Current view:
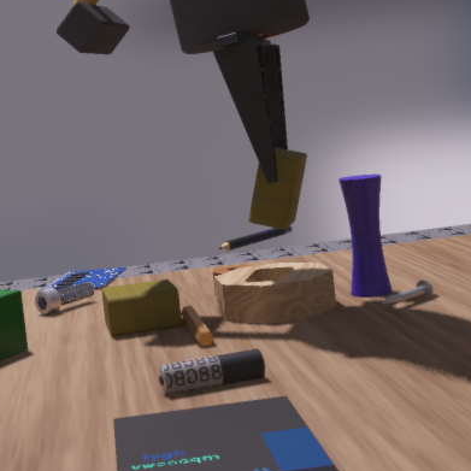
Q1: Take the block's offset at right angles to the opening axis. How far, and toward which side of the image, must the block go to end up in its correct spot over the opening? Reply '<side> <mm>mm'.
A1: left 5.1mm

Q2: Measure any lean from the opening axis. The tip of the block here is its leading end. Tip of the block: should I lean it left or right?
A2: Right.

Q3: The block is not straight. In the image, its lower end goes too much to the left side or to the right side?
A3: left

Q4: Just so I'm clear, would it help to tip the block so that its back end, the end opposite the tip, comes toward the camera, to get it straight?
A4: No
